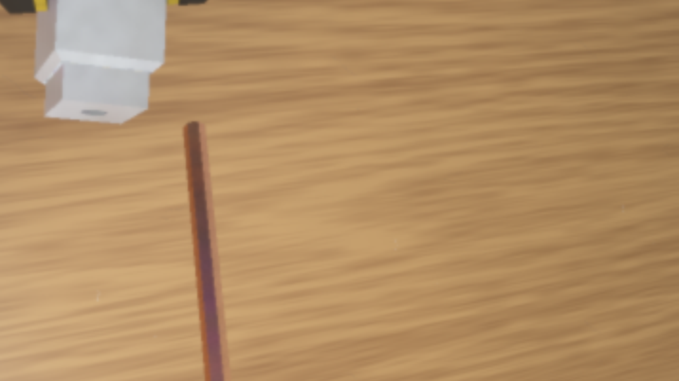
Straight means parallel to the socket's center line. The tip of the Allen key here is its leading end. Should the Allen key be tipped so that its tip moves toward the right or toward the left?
Its tip should move toward the right.
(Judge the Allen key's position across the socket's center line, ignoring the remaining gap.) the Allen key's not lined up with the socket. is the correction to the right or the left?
to the left
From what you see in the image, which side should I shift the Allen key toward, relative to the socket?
The left
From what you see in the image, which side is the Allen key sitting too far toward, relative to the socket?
The right
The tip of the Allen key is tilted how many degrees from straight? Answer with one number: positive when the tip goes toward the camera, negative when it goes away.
-17°
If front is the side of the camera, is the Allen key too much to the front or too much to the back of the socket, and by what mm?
Too much to the back, 4 mm.
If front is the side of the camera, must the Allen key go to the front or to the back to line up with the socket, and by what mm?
To the front, 4 mm.
